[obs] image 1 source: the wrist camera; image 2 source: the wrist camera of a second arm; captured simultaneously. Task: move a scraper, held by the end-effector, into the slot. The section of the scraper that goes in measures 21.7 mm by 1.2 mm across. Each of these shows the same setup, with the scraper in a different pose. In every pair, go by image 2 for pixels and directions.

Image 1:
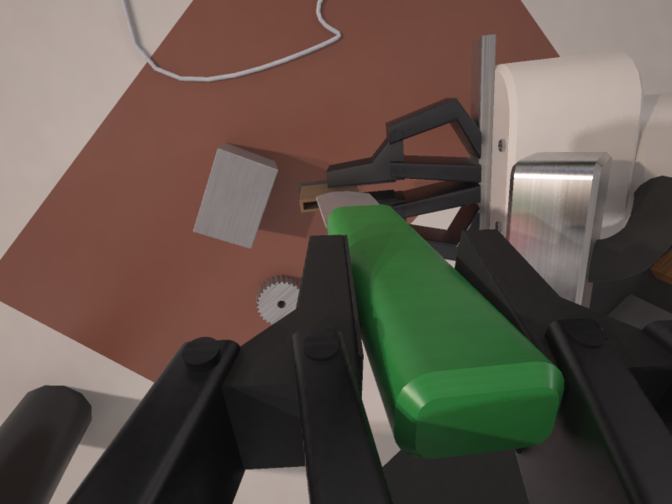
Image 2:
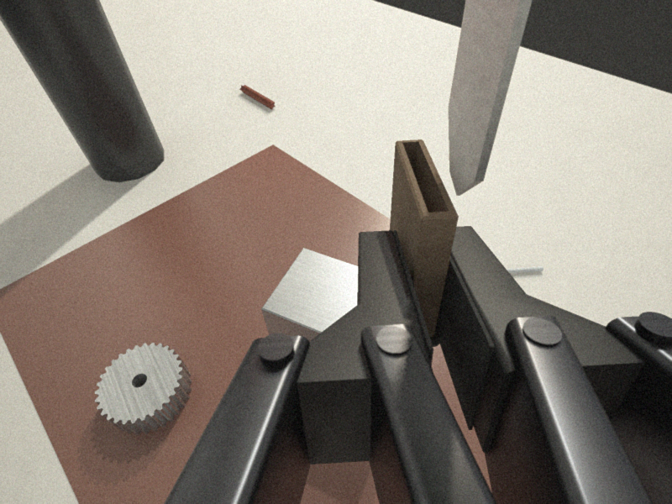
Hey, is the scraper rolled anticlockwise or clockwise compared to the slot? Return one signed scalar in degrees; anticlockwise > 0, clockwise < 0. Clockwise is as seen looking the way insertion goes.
-5

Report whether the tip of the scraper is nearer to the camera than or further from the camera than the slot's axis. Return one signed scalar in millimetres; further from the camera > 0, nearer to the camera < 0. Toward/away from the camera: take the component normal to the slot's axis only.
-3.0

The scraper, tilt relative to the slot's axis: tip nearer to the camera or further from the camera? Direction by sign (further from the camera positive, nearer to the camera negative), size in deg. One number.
4

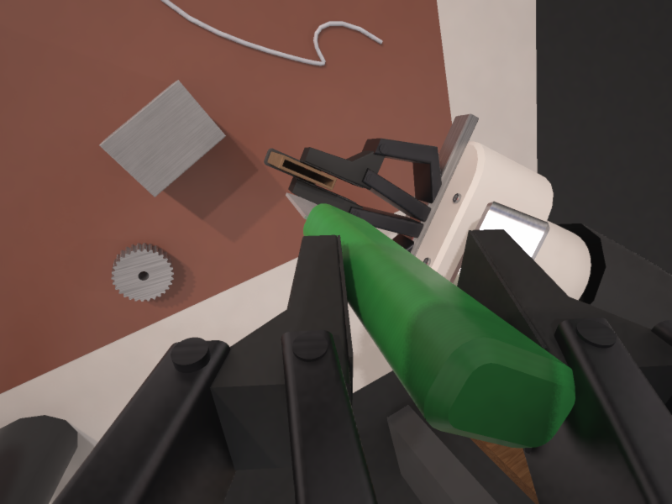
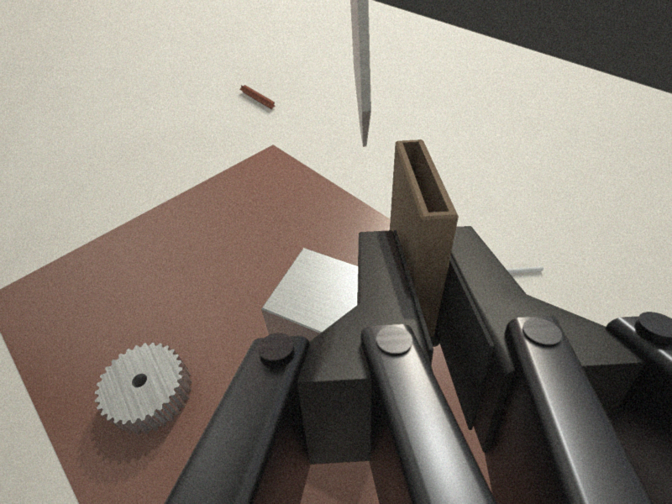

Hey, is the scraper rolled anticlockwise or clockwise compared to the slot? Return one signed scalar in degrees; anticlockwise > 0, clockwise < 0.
-1

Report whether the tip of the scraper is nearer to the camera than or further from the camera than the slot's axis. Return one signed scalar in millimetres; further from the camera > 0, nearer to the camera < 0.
-3.5

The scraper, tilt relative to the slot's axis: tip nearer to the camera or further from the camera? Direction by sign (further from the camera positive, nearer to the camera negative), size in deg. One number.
-2

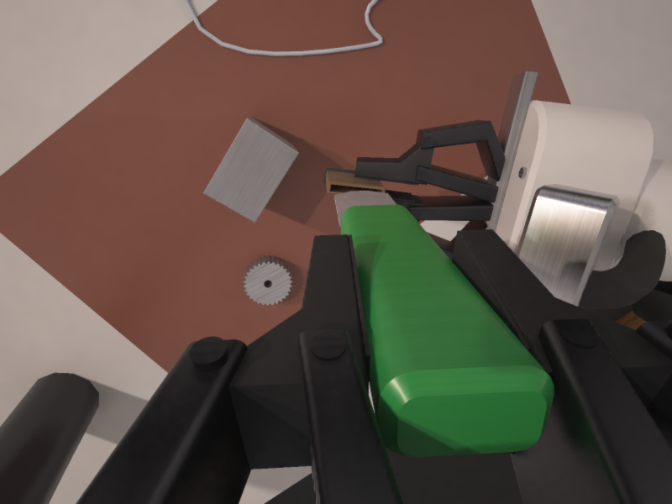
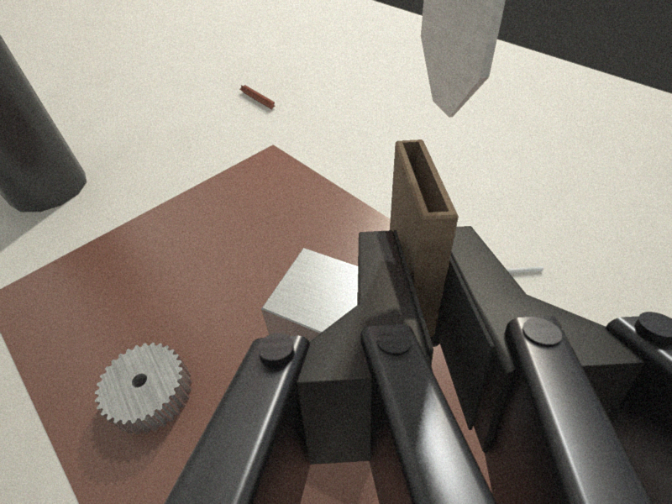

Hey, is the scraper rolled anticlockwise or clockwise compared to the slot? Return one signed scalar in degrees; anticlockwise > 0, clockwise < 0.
8

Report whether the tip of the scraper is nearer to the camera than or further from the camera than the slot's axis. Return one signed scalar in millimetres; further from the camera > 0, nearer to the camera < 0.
0.6

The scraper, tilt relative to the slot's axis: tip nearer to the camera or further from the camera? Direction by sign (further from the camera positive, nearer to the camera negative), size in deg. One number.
0

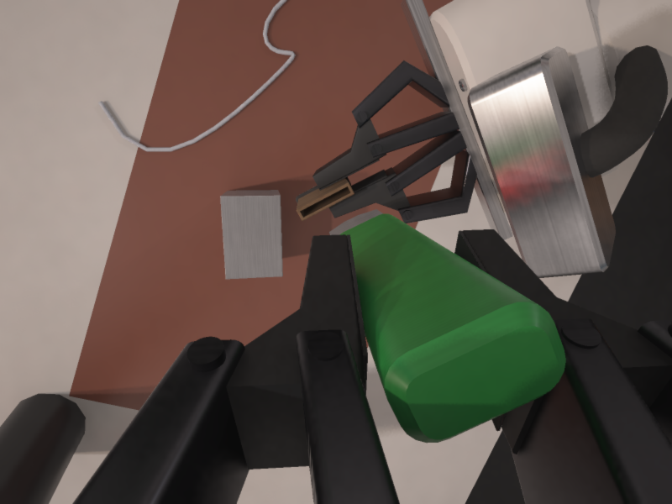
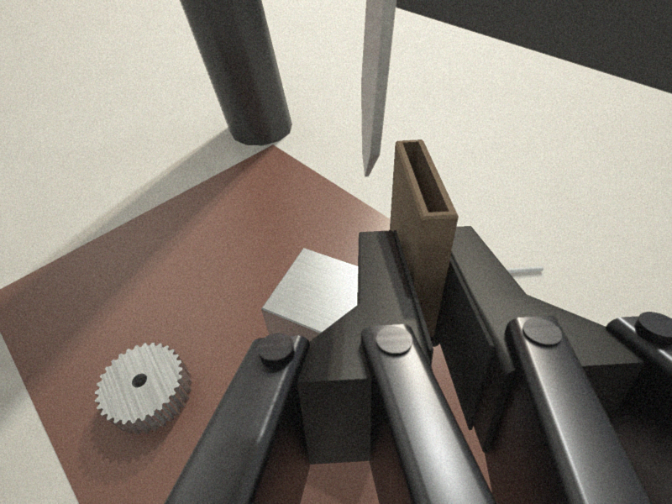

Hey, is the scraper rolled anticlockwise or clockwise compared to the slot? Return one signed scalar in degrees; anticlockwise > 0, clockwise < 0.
-2

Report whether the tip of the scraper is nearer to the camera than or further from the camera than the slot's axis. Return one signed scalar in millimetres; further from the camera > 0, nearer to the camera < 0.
-8.7

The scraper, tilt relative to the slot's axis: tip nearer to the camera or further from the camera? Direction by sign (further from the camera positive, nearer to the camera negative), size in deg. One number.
2

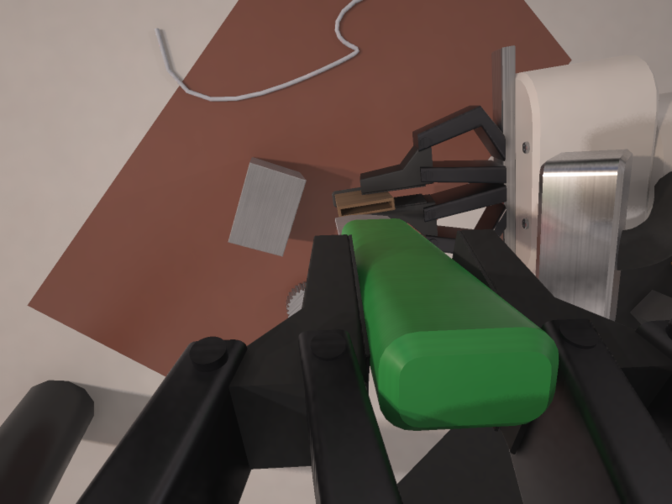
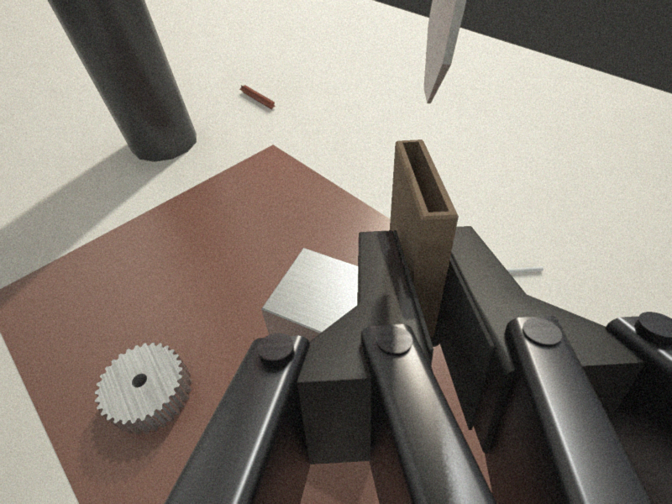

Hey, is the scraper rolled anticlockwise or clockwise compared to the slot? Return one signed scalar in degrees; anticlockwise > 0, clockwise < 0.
-7

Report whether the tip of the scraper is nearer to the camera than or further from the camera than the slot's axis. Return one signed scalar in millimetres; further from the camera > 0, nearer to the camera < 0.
4.4
